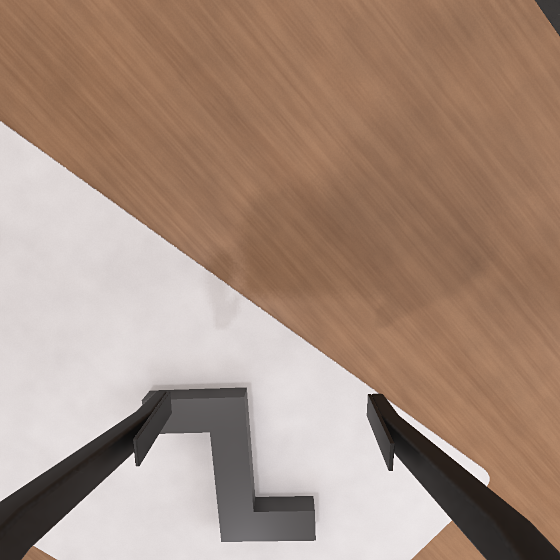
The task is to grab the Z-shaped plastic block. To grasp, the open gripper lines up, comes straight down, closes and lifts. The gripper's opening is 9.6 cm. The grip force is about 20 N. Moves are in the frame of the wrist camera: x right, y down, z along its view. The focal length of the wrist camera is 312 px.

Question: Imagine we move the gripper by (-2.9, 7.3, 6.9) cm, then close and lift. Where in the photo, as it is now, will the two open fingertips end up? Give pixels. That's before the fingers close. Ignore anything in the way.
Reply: (163, 466) and (298, 468)

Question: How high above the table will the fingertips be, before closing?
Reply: 0.9 cm

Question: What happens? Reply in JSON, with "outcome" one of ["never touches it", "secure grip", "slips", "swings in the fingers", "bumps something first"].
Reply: {"outcome": "secure grip"}

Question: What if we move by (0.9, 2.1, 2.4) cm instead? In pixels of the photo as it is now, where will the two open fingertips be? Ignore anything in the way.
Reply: (202, 421) and (371, 424)

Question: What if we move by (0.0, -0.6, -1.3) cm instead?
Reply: (161, 401) and (375, 404)

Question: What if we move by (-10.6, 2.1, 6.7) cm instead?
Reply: (54, 394) and (188, 396)

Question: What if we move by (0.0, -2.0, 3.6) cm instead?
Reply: (191, 346) and (350, 348)
